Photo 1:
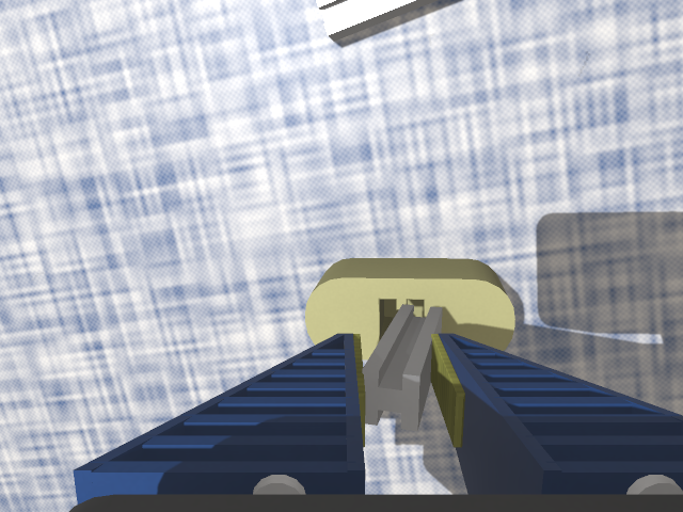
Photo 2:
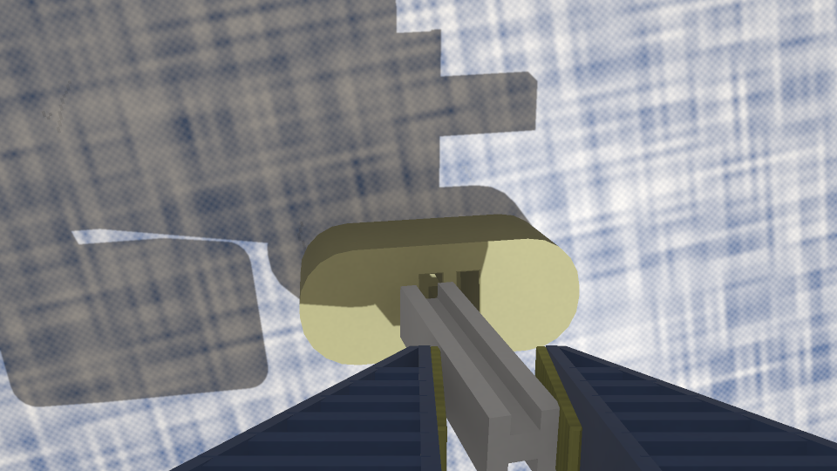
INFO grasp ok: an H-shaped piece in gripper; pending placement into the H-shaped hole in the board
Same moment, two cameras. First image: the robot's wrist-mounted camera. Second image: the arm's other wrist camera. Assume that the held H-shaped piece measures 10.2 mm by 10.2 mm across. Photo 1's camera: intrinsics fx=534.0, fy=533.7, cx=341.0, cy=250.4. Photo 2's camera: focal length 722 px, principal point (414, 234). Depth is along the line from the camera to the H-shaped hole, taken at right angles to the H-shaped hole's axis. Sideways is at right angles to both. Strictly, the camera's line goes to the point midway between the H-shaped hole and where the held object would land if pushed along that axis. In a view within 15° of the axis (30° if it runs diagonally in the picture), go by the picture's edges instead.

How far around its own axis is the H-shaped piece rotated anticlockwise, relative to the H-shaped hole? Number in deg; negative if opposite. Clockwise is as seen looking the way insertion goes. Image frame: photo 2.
-2
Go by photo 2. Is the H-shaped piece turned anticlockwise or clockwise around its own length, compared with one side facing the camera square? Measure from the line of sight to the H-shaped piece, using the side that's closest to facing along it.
Clockwise
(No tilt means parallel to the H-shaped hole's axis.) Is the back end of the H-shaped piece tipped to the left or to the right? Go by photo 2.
right
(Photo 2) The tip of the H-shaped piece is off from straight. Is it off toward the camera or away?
toward
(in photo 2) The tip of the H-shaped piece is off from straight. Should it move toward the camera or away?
away
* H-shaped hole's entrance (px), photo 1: (401, 320)
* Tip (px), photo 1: (421, 325)
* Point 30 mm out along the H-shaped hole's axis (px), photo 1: (396, 371)
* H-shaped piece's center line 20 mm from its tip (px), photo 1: (410, 351)
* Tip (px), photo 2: (426, 309)
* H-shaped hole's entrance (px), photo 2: (450, 301)
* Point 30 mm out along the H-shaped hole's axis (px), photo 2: (487, 366)
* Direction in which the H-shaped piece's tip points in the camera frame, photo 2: [-0.26, -0.30, 0.92]
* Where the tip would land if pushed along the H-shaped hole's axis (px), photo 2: (423, 303)
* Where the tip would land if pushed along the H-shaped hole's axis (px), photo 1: (421, 320)
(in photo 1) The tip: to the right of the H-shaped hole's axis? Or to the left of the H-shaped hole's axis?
Right
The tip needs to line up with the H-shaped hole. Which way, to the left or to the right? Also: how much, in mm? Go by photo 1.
Left, 5.1 mm
